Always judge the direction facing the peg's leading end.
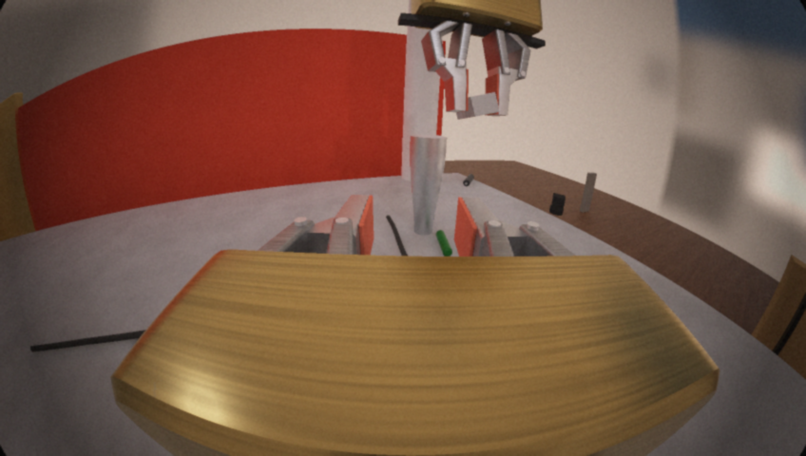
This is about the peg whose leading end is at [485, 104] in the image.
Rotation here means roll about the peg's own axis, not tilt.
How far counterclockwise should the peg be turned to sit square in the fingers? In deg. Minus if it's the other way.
-16

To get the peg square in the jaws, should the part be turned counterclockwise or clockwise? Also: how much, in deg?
clockwise, 16 degrees
